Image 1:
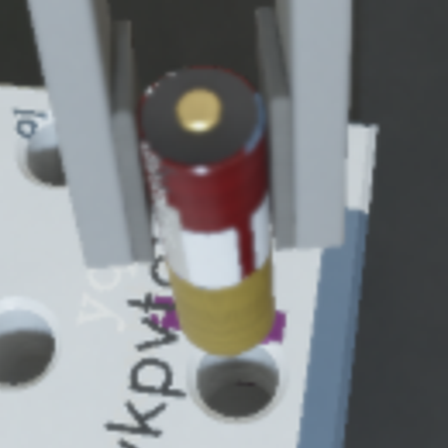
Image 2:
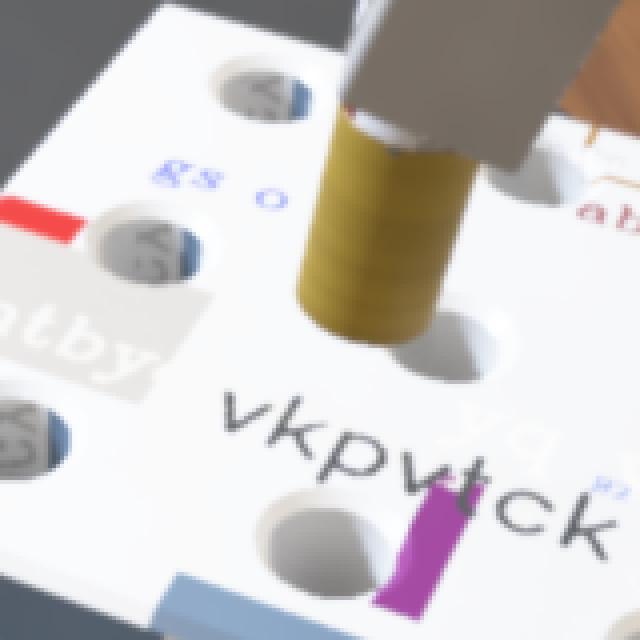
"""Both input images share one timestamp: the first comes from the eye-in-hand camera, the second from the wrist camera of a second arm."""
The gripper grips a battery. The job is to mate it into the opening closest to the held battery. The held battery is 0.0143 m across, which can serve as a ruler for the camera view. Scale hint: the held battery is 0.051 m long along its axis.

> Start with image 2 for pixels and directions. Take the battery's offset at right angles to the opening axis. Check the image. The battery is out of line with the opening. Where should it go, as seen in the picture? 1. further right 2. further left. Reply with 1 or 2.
1
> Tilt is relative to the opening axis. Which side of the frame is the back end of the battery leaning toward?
Right
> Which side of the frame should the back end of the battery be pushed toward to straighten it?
Left
